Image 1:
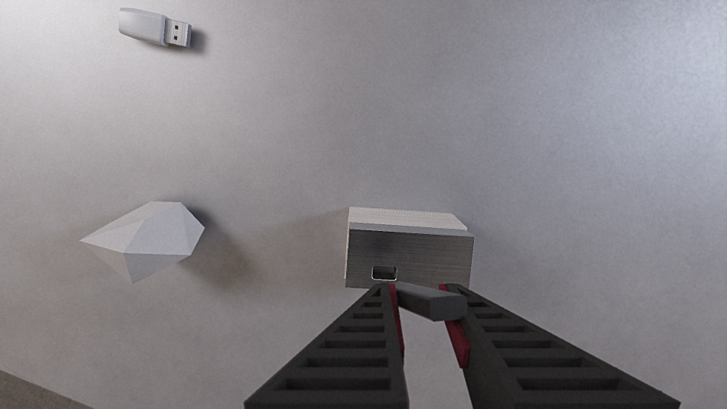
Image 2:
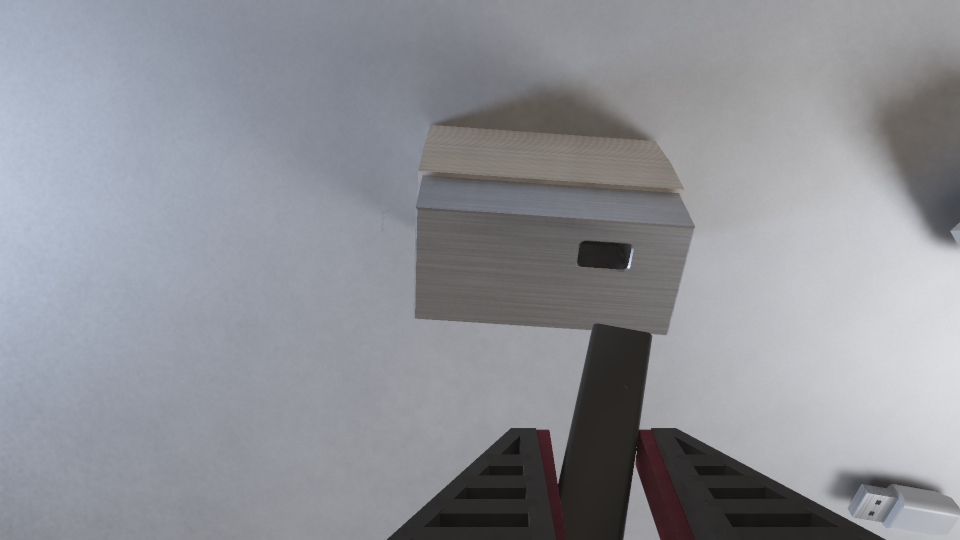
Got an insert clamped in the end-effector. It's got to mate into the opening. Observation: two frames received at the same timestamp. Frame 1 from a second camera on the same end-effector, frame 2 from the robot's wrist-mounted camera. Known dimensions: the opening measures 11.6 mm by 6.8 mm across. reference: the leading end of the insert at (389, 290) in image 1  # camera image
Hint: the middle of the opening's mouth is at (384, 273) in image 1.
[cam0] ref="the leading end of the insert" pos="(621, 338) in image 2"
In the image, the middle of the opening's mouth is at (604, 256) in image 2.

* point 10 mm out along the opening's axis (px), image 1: (386, 279)
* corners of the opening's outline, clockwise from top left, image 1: (373, 265), (396, 267), (395, 280), (372, 278)
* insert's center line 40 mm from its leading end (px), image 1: (434, 303)
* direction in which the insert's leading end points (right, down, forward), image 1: [-0.26, 0.13, 0.96]
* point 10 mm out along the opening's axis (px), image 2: (610, 280)
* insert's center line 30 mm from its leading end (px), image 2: (595, 478)
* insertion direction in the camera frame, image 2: [0.02, -0.53, 0.85]
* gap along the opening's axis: 27.8 mm
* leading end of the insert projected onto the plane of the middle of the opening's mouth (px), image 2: (603, 263)
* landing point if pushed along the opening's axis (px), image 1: (384, 269)
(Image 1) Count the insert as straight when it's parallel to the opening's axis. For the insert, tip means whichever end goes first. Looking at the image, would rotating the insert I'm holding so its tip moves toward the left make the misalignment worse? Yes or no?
Yes
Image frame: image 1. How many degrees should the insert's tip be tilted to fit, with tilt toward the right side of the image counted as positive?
17°
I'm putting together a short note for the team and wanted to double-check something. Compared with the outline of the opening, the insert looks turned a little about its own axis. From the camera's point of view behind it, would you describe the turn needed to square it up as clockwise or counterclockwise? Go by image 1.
Clockwise
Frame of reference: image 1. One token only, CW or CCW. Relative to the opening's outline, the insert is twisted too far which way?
CCW
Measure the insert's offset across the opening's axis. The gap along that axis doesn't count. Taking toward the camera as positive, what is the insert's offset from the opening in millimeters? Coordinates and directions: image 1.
1.7 mm
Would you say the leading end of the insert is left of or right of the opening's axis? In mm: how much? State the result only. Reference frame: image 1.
right, 0.5 mm
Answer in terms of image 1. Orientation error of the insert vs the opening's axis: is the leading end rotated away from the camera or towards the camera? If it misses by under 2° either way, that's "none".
away
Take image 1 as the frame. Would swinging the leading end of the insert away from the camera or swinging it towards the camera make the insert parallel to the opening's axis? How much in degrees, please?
towards, 11°
